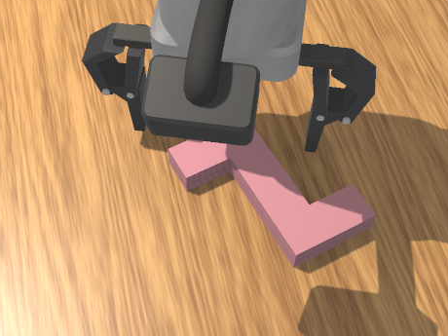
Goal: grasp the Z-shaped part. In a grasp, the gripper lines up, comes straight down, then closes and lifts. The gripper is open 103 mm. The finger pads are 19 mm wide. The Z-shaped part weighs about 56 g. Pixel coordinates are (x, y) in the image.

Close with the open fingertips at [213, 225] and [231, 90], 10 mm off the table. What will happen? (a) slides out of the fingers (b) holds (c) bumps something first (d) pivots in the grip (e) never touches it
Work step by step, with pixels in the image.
Way in: clear.
The fingers overlap it by 6 mm from their tips.
Width at the pads: 42 mm
Once gripped, the pads press on it about 15° from head-on.
Weight: about 56 g
Center of mass: [268, 187], 39 mm horizontally from the middle of where it's gripped
The pads can hold that.
Answer: b
